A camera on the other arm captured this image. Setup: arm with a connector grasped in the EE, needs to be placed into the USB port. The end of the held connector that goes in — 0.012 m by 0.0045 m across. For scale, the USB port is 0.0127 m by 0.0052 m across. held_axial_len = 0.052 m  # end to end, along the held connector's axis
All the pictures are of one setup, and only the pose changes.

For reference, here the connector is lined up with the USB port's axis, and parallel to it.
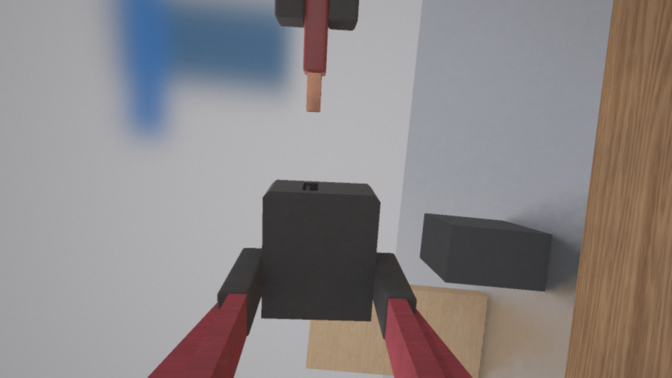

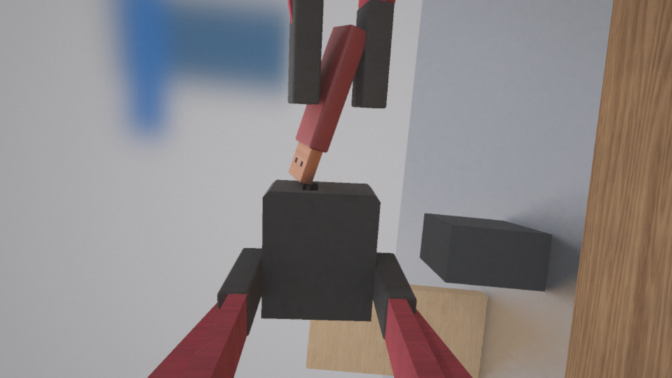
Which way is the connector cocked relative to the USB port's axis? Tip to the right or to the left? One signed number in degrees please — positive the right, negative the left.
-17

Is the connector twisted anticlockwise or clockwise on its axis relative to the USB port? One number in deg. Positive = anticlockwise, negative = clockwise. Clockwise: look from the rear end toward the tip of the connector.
+25

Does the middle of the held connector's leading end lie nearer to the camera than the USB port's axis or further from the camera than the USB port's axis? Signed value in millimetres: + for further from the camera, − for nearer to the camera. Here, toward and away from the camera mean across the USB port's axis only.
+2.5

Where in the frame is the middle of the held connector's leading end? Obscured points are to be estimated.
[299, 178]

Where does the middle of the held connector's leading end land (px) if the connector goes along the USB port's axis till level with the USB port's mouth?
[299, 184]

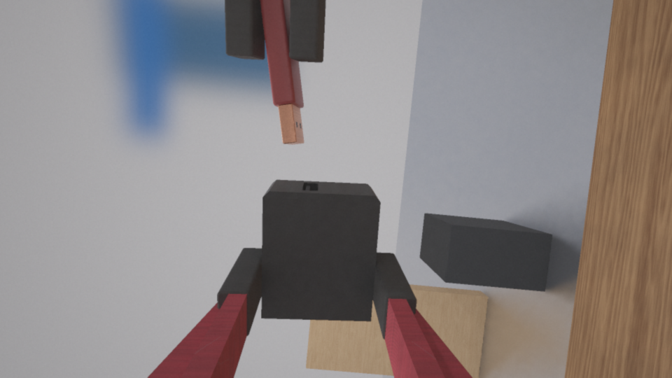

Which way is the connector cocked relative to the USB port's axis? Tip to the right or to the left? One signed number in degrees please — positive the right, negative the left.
+9

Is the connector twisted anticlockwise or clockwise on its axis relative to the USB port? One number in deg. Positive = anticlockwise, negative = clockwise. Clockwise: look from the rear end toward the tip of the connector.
-9

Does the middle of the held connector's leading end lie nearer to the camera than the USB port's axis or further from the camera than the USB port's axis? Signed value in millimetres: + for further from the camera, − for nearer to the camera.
-2.2

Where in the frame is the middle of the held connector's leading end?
[294, 143]

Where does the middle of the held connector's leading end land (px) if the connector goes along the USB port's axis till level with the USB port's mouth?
[292, 187]

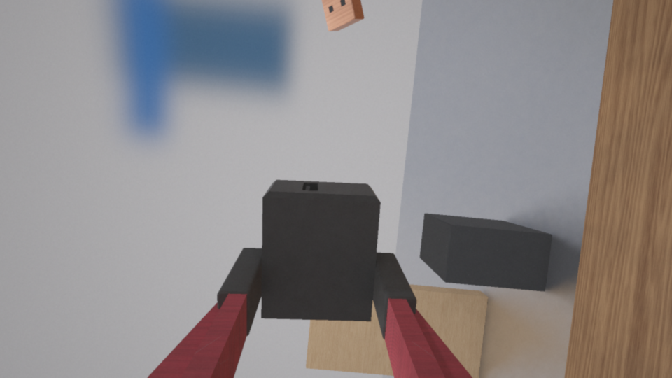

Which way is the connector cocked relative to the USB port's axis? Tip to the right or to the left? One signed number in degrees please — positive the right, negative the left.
+16

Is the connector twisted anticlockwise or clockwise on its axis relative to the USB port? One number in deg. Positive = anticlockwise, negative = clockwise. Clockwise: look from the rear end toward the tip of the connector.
+42

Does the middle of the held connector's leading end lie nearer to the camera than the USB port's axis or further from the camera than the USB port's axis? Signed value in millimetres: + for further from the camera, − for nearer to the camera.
-0.4

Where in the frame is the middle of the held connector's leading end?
[346, 25]

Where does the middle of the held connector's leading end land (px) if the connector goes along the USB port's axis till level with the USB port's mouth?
[337, 188]

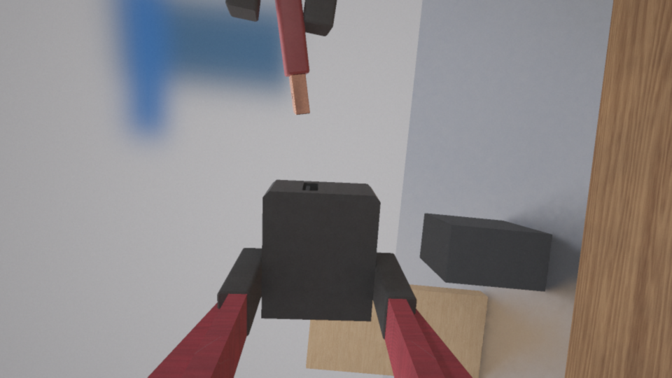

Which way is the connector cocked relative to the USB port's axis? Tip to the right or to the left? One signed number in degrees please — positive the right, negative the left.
+9

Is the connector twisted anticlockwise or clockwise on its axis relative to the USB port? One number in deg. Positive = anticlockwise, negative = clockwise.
+8

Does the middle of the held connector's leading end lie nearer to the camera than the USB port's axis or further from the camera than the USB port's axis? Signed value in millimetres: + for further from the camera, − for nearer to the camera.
-1.0

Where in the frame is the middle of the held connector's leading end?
[301, 113]

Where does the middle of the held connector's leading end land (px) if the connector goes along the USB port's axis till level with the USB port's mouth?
[299, 186]

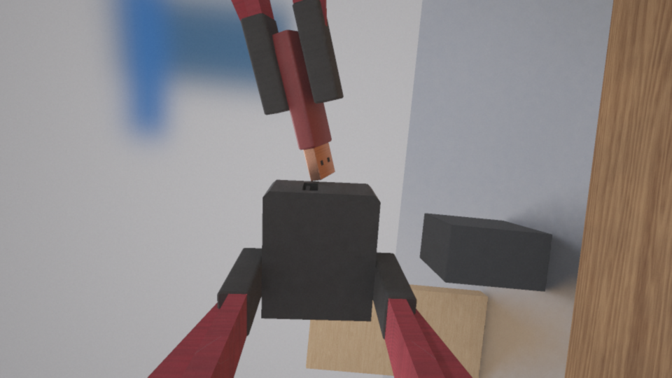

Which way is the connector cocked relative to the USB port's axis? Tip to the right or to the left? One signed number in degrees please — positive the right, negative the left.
+15

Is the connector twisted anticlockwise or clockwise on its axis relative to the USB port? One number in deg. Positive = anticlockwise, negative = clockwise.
-29

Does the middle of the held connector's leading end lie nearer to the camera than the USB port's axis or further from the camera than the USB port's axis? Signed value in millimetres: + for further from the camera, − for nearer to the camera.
+13.0

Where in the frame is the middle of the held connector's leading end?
[323, 176]

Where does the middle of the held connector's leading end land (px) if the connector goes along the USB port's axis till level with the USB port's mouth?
[323, 180]

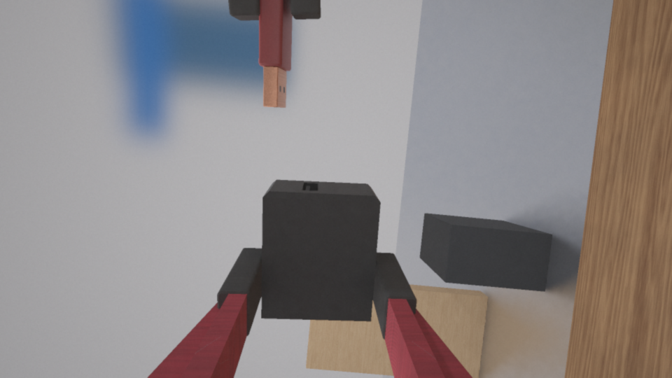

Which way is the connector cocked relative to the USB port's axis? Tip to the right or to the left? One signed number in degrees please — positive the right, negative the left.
0

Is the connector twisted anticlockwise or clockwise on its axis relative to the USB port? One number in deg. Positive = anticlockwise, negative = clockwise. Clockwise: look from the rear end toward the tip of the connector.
-7

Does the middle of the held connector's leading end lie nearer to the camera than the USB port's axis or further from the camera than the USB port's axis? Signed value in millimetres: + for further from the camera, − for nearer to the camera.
-0.4

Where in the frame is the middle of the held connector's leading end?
[275, 107]

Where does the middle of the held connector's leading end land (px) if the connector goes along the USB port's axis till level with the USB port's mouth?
[273, 185]

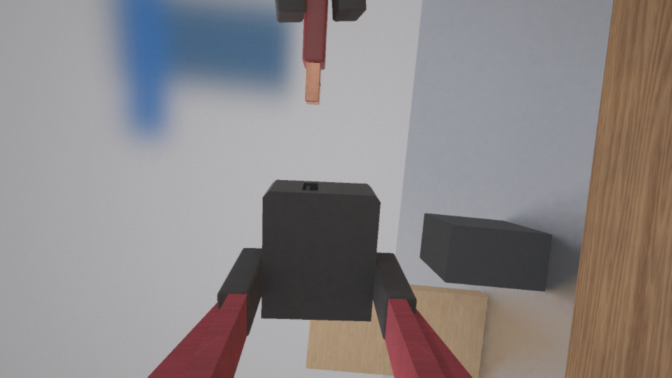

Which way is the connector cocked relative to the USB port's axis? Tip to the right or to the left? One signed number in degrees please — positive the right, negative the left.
0

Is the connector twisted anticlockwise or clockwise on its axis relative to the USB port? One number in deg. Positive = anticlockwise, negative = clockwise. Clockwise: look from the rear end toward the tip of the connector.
-1

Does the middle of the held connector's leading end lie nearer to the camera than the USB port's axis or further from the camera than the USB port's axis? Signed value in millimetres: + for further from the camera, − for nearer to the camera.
+1.7

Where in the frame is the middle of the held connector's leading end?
[312, 103]

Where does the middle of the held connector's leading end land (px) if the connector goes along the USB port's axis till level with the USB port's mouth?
[309, 185]
